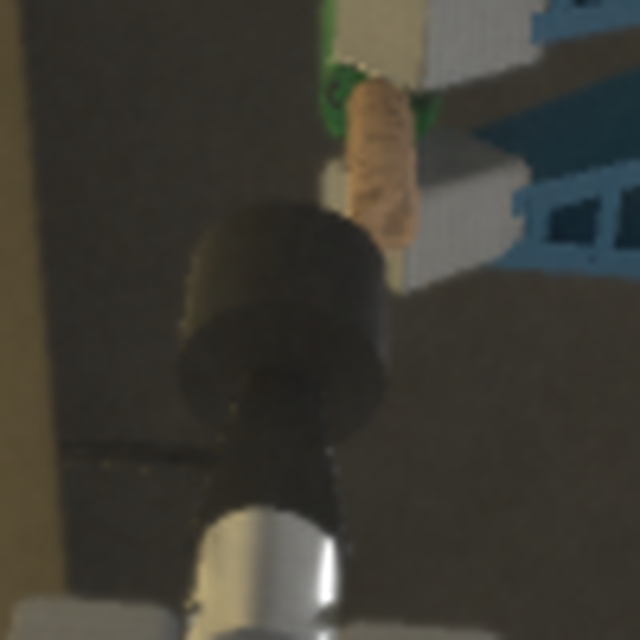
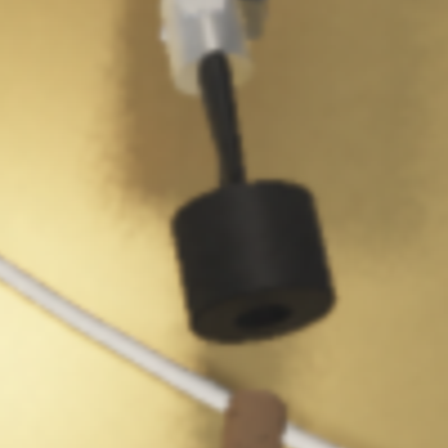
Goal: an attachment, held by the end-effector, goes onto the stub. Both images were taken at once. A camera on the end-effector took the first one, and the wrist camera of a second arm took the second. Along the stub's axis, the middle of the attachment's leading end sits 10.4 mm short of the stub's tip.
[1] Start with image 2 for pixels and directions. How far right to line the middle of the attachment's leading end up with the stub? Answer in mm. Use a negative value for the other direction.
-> 0
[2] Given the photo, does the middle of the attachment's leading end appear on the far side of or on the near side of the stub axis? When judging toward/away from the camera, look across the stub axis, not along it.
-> Far side
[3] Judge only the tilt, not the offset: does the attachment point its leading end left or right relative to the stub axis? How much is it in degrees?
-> 16° right
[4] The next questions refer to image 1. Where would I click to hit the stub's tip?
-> [385, 225]
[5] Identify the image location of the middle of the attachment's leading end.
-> [289, 274]
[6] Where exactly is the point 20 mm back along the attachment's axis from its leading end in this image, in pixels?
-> [274, 462]
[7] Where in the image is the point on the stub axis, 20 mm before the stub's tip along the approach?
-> [390, 335]
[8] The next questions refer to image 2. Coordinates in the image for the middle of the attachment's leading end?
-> [263, 317]
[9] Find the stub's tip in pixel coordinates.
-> [257, 395]
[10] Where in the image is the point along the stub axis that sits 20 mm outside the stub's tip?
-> [276, 200]
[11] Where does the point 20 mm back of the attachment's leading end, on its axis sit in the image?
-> [228, 143]
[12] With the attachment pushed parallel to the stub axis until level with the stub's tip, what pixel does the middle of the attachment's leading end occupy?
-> [254, 417]
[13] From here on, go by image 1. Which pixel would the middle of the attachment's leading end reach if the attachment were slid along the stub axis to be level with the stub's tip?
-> [292, 220]
